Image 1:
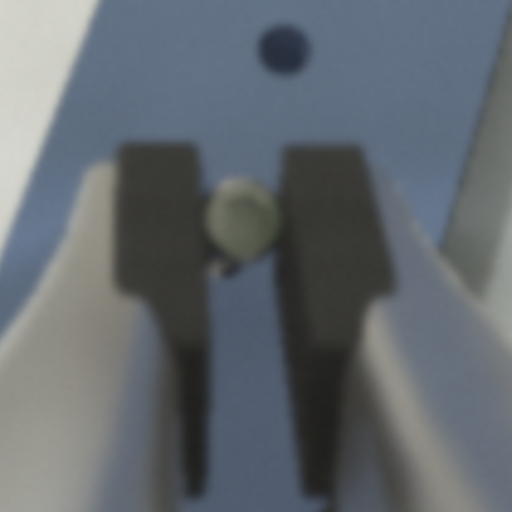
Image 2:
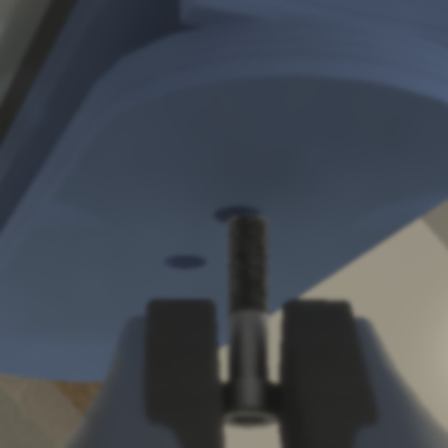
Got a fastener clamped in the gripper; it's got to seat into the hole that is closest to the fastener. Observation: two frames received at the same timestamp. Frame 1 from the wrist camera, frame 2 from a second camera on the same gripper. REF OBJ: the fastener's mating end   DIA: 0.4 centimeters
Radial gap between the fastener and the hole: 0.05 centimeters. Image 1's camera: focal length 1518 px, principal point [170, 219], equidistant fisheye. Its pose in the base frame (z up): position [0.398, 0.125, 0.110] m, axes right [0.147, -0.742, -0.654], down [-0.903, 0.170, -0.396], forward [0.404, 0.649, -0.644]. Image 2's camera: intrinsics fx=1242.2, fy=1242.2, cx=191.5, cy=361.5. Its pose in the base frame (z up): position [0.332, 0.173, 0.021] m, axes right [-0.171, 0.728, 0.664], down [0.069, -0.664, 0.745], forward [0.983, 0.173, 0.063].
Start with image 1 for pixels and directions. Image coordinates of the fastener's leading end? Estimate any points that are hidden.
[224, 255]
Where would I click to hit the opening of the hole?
[230, 206]
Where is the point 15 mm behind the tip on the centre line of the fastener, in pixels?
[238, 229]
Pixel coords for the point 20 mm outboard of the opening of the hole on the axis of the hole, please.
[245, 141]
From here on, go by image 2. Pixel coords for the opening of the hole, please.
[237, 215]
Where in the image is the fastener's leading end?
[248, 221]
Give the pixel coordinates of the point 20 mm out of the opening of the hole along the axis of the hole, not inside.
[239, 408]
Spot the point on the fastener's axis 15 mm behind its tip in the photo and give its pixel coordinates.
[248, 368]
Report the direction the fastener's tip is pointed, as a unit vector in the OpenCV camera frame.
[0.01, -0.95, 0.32]
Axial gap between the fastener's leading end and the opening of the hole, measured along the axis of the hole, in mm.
3 mm
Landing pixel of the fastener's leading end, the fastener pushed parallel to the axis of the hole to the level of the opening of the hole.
[247, 196]
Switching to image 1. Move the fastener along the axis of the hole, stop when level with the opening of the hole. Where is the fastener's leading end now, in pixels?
[222, 262]
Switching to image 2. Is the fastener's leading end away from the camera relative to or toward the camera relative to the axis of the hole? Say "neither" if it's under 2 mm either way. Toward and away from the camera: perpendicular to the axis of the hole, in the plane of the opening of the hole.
toward
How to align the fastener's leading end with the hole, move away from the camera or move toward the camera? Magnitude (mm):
5 mm away
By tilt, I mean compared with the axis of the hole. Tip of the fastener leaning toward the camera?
No
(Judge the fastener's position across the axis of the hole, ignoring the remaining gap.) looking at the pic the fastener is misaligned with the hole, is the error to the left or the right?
to the right
